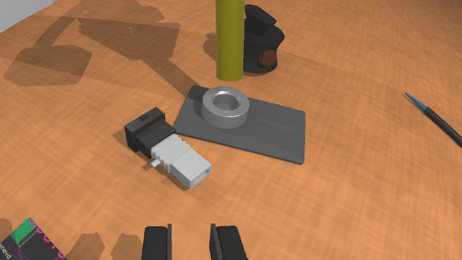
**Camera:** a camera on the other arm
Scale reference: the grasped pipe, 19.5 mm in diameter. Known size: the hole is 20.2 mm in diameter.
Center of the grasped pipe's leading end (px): (229, 76)
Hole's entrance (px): (226, 100)
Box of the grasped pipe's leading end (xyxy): [216, 71, 242, 81]
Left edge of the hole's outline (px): (213, 98)
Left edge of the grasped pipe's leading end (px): (216, 75)
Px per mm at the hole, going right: 1.3
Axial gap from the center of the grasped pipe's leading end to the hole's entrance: 22.2 mm
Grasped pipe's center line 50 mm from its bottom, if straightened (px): (238, 15)
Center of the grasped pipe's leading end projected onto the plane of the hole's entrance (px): (225, 98)
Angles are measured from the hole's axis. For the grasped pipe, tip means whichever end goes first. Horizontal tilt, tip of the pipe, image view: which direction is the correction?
Left
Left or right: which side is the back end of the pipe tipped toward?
Left
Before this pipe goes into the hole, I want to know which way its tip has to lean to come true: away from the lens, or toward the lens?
Away from the lens
